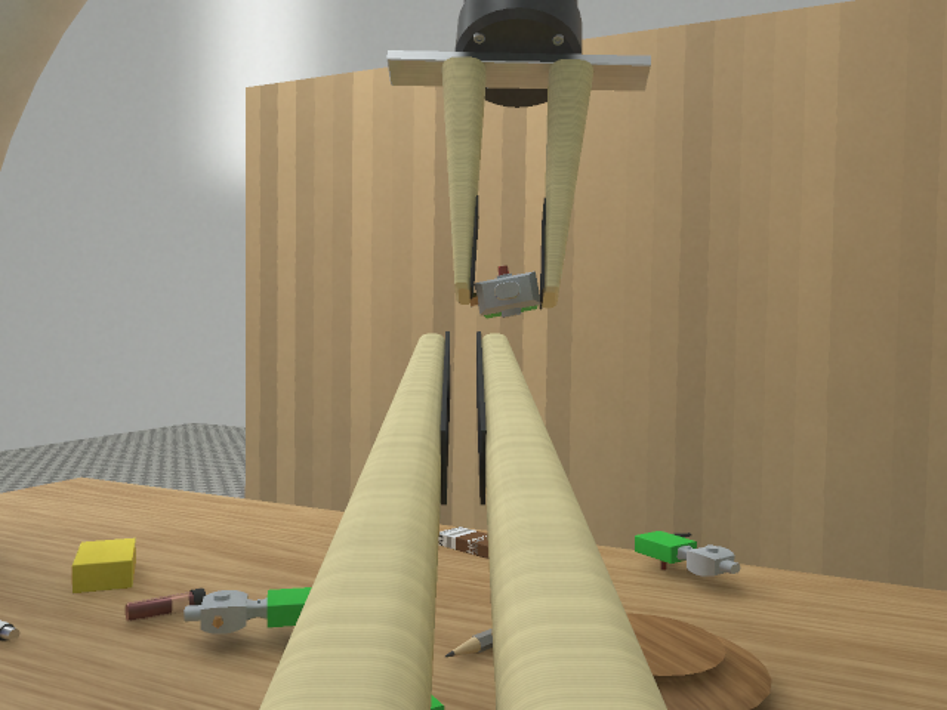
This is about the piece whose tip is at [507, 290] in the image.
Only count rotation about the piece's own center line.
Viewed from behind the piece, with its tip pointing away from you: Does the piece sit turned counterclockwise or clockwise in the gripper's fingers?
clockwise

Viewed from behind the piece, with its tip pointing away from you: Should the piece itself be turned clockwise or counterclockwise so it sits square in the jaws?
counterclockwise

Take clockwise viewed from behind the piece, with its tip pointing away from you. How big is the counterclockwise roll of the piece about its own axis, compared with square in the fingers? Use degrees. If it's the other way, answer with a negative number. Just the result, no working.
-13

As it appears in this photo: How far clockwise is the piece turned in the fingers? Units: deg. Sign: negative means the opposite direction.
-13
